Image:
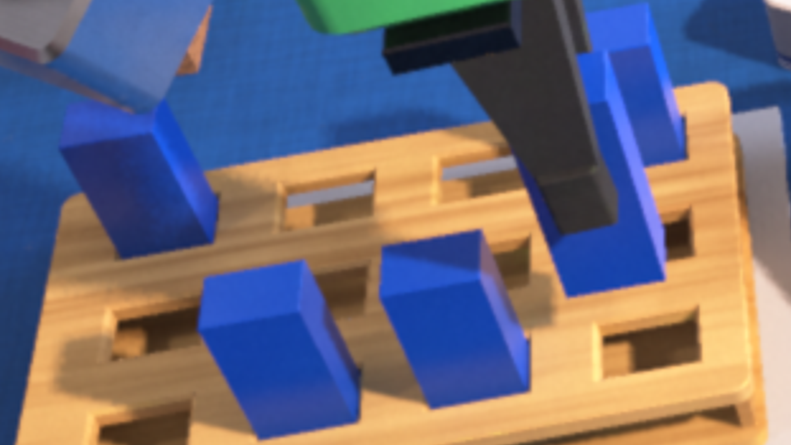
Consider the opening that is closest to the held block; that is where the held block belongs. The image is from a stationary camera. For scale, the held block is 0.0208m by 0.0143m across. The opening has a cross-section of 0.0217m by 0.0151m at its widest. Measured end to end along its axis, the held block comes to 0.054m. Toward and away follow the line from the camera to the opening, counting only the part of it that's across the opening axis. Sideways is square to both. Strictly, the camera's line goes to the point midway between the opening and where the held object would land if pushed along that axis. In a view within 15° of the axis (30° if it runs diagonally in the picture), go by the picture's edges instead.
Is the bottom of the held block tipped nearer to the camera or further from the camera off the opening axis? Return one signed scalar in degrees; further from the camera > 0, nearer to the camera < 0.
0
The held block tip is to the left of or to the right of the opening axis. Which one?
Left
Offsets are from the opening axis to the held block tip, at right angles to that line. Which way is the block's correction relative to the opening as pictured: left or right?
Right
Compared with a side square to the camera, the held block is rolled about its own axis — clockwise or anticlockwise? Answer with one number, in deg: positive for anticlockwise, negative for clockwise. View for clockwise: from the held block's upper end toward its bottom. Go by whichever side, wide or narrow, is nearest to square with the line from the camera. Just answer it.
-13
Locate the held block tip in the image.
(615, 265)
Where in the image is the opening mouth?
(646, 341)
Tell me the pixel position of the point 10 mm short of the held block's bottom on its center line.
(605, 233)
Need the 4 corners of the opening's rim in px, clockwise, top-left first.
(596, 323), (694, 305), (697, 359), (598, 377)
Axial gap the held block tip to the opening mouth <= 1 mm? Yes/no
No
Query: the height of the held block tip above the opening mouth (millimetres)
25.5 mm
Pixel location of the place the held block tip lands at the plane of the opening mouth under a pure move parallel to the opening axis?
(642, 341)
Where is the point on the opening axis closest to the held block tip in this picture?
(620, 264)
